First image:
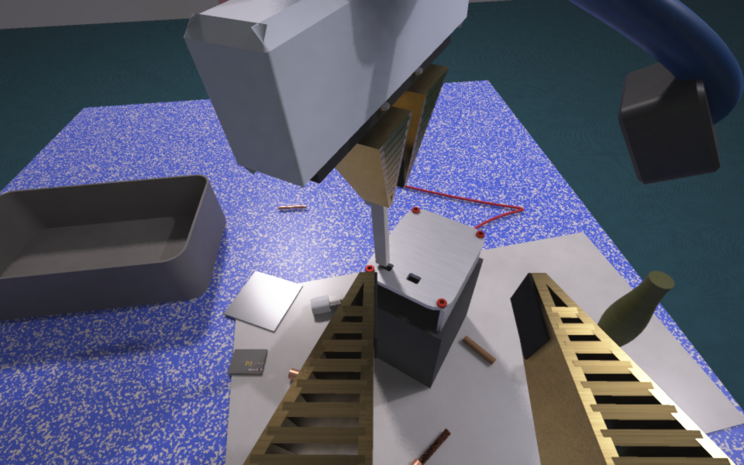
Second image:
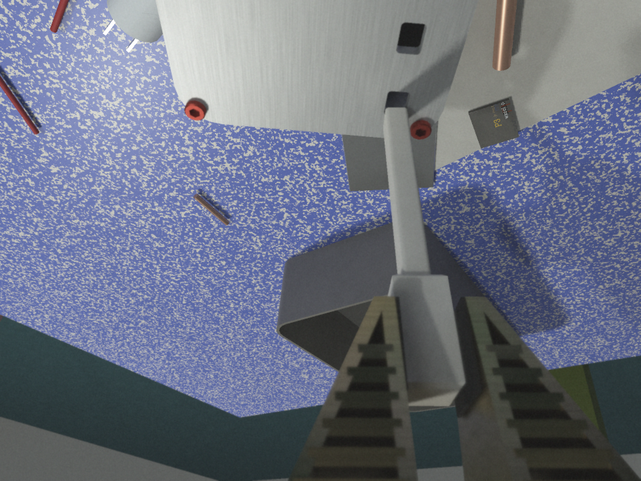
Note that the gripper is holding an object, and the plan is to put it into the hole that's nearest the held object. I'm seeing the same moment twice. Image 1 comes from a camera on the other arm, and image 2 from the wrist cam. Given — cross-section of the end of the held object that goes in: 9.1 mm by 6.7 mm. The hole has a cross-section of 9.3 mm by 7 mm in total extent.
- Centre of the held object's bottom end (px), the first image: (382, 261)
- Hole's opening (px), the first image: (386, 266)
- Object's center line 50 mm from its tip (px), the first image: (379, 214)
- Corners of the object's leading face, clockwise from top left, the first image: (379, 256), (390, 260), (386, 267), (375, 262)
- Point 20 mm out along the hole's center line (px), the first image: (386, 247)
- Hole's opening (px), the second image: (396, 104)
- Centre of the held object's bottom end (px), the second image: (394, 118)
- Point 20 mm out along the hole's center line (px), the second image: (398, 148)
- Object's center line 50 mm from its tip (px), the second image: (410, 249)
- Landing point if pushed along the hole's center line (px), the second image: (394, 112)
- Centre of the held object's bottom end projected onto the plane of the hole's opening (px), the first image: (382, 264)

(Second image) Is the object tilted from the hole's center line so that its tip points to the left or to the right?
Left

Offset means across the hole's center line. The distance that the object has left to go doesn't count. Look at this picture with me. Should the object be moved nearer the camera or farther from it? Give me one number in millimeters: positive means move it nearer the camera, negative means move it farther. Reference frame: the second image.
+3 mm

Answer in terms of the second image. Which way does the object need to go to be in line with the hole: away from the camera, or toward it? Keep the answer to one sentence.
It needs to go toward the camera.

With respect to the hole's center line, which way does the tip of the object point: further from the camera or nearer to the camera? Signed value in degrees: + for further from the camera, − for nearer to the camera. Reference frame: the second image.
-1
